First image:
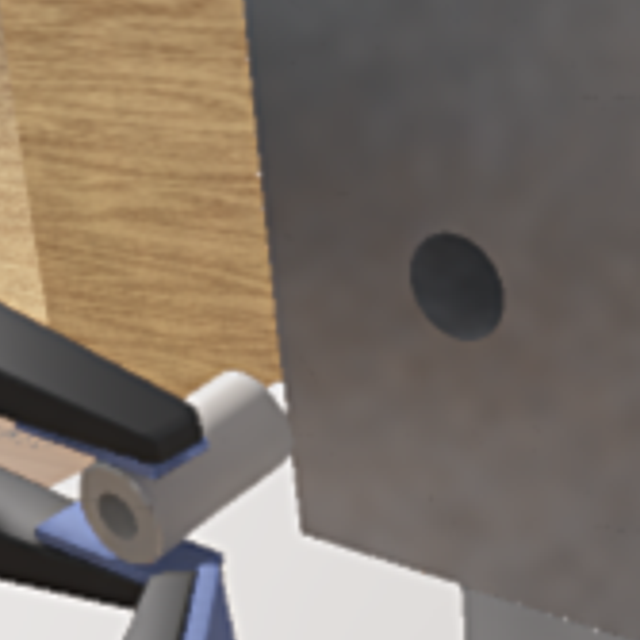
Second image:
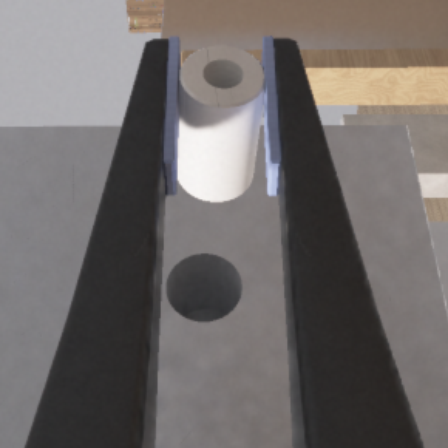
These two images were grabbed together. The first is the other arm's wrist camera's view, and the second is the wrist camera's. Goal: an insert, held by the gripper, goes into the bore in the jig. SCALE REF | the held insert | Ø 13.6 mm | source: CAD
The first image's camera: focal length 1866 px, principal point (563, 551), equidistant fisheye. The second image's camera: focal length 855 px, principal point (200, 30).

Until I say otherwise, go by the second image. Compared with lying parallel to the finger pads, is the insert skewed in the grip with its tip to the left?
yes
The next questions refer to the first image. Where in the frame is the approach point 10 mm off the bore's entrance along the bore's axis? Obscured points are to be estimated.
(413, 313)
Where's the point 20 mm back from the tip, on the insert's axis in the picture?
(140, 500)
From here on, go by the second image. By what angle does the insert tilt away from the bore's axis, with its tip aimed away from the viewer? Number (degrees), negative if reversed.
0
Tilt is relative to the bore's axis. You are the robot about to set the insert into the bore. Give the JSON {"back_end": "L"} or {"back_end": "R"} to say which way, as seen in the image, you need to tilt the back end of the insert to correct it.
{"back_end": "L"}
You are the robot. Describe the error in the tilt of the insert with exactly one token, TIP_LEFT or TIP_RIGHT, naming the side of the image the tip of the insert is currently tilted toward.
TIP_LEFT
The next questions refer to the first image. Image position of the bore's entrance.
(456, 287)
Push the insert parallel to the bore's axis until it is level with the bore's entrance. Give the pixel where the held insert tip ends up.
(445, 302)
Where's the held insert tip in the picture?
(250, 421)
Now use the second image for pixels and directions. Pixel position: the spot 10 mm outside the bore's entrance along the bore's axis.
(203, 260)
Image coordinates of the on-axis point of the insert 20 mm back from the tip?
(221, 91)
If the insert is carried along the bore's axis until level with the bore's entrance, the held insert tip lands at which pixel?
(216, 295)
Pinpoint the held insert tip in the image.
(214, 169)
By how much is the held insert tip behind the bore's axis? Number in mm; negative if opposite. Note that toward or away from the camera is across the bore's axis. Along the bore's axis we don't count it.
-2
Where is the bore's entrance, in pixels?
(204, 286)
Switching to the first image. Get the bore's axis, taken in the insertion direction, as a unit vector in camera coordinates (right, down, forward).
[0.54, -0.45, 0.71]
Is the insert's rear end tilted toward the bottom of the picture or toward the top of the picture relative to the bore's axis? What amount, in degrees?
down, 3 deg
